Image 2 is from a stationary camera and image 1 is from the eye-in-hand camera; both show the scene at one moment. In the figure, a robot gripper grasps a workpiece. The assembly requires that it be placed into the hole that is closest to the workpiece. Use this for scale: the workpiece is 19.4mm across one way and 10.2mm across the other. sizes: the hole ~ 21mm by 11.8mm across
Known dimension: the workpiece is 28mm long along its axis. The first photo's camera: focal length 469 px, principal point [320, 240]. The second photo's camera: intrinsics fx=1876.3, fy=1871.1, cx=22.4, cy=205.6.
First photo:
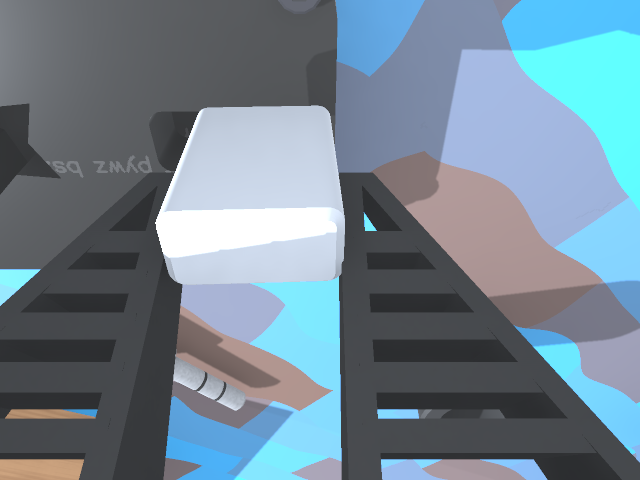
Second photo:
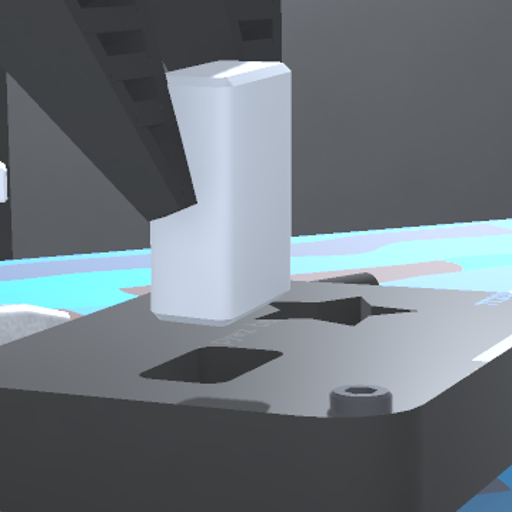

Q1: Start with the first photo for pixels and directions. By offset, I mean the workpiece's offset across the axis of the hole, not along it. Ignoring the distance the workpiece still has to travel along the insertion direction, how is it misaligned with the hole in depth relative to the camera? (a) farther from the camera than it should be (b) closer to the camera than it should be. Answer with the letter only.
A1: b
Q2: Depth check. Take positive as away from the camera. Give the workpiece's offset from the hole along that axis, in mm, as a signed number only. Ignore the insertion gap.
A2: -9
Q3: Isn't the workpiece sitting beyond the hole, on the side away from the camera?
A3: No
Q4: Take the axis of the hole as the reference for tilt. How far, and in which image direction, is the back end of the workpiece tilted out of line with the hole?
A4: 2° to the right
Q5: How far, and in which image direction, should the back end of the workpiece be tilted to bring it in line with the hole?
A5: 2° to the left
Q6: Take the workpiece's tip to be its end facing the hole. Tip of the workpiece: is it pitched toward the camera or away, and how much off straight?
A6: Away, 3°
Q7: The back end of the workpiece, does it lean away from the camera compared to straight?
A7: No
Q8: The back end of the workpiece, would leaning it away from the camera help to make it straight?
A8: Yes
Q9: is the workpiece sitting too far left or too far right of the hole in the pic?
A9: too far right
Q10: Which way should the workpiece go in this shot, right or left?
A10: It should go left.
